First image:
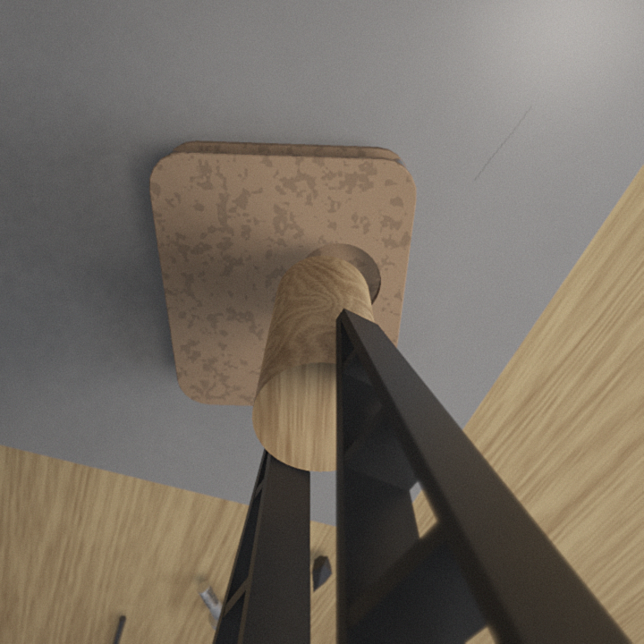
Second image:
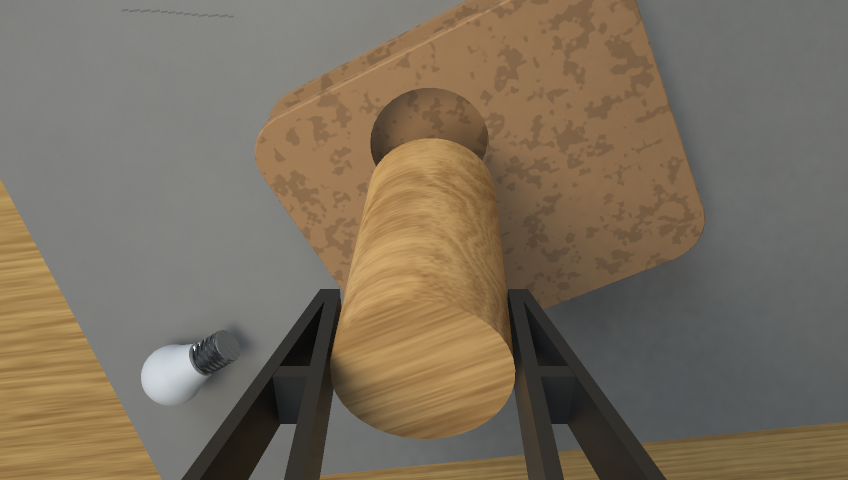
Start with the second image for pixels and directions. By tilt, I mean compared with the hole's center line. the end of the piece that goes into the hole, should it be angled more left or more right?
left
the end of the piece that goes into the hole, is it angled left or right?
right
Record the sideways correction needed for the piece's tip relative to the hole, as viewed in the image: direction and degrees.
Left, 2°
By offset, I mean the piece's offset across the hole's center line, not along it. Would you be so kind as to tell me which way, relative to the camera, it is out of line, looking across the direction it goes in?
Away from the camera
